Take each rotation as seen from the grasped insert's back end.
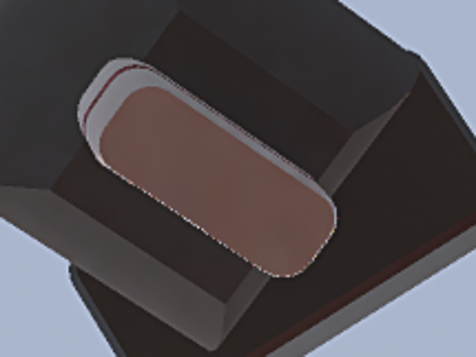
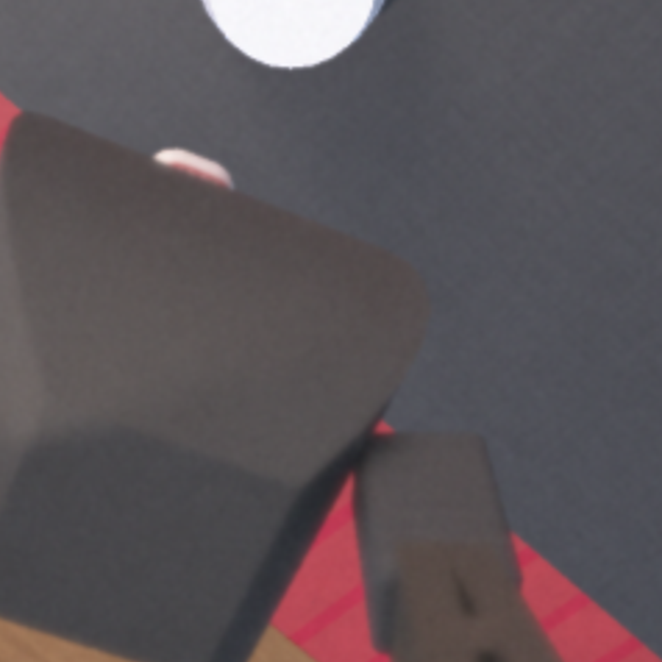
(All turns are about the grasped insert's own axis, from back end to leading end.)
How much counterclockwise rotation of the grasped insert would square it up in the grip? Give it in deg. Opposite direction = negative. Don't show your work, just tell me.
+22

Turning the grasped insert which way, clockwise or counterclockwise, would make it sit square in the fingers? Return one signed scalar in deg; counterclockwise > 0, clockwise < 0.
+22
